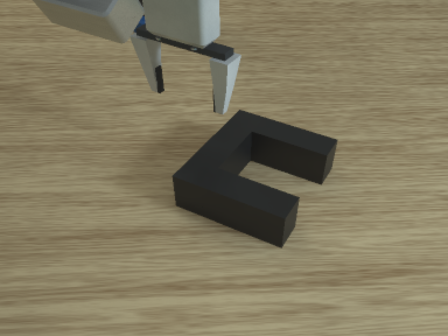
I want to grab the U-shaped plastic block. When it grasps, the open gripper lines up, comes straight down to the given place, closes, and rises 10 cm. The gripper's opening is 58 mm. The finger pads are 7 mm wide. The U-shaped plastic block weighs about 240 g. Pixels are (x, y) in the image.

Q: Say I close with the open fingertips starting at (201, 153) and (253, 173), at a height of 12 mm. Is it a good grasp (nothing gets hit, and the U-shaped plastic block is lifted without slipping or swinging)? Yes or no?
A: Yes
